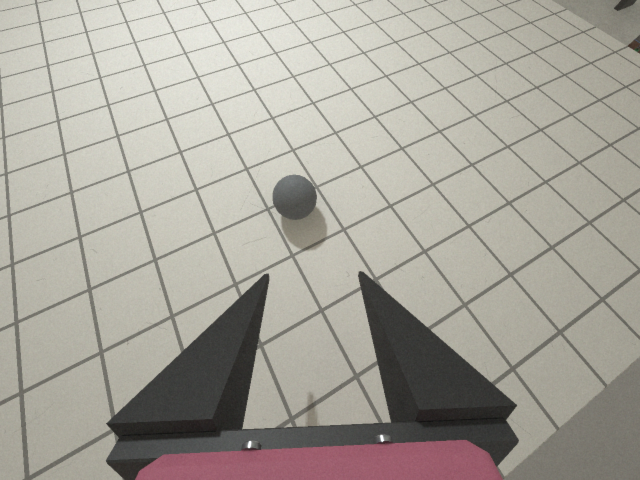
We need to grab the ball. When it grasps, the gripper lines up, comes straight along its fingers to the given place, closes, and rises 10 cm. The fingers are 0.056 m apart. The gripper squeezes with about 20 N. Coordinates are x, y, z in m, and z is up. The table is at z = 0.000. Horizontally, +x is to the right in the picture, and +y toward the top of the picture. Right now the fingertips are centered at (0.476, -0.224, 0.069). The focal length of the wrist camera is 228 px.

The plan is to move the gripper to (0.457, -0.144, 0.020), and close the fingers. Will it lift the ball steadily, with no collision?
Yes.

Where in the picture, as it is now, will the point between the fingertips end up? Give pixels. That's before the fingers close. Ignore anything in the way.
(294, 204)

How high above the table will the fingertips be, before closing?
0.020 m

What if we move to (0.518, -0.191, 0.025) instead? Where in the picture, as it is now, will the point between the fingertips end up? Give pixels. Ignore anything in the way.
(362, 249)

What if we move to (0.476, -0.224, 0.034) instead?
(314, 285)

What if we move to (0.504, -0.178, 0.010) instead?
(344, 241)

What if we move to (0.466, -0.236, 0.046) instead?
(299, 298)

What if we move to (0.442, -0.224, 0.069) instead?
(259, 274)

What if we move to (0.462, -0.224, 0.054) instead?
(294, 279)

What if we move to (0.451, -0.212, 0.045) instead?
(279, 266)
